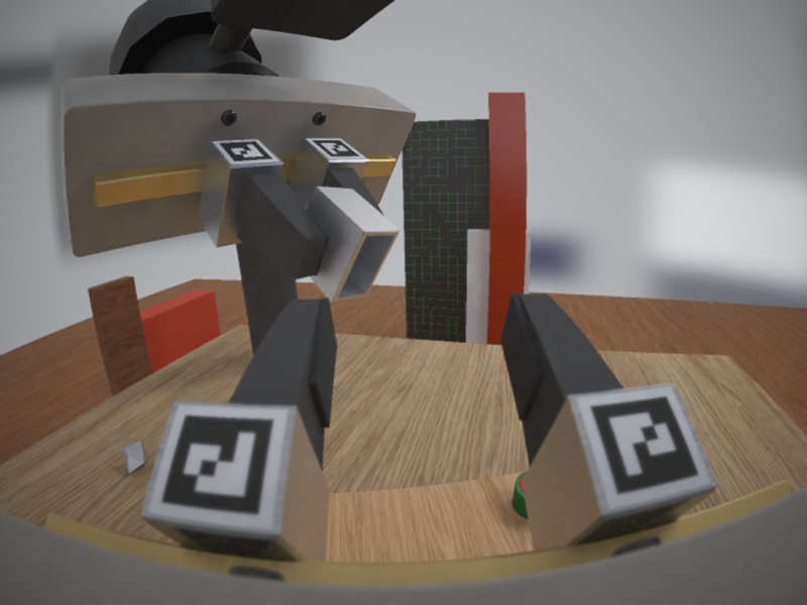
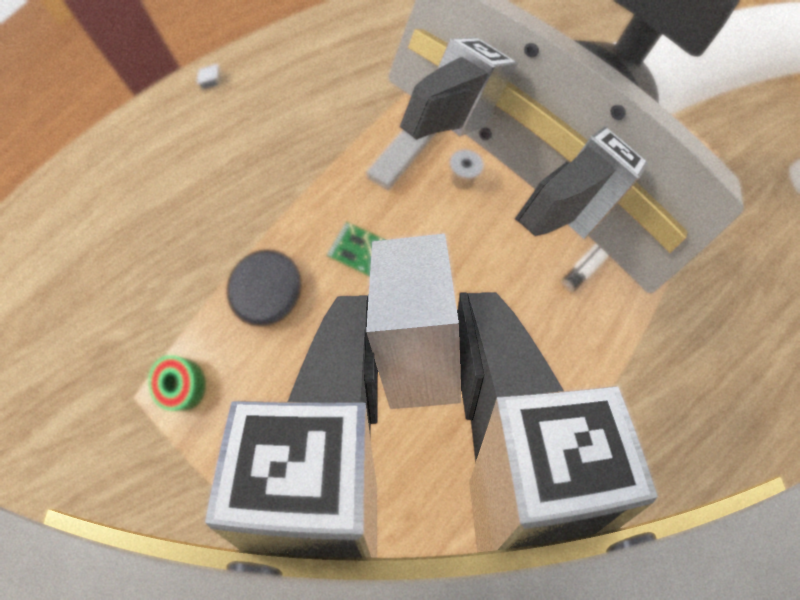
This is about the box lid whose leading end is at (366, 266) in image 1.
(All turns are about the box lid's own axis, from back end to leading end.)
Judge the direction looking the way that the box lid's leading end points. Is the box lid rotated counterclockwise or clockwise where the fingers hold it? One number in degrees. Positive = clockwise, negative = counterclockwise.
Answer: -7.2
